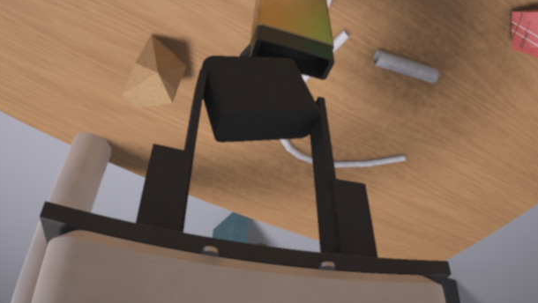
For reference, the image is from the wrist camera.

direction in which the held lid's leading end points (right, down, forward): [-0.29, -0.69, 0.66]
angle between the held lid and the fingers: 18.0 degrees
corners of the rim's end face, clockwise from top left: (257, 38), (336, 60), (325, 81), (249, 60)
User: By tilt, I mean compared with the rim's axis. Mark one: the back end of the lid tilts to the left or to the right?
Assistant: right
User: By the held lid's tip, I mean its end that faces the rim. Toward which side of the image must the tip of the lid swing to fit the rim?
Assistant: Right
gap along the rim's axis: 12.6 mm
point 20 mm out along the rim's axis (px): (292, 88)
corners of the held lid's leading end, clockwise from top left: (204, 54), (296, 58), (284, 86), (196, 86)
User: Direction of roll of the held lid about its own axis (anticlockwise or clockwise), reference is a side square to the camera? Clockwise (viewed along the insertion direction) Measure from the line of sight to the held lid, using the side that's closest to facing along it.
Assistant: clockwise
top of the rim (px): (292, 60)
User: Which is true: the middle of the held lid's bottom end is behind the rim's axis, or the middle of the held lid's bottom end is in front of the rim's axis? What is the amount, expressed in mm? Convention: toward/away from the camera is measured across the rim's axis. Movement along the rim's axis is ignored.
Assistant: in front, 1.7 mm
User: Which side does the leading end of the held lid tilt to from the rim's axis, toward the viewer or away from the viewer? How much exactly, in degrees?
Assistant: toward, 4.8 degrees
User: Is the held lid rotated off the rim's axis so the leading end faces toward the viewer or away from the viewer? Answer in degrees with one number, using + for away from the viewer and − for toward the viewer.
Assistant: -4.8
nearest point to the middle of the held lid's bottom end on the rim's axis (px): (292, 77)
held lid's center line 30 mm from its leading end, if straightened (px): (241, 119)
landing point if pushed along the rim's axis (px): (249, 55)
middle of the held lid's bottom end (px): (247, 71)
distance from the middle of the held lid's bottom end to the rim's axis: 20.5 mm
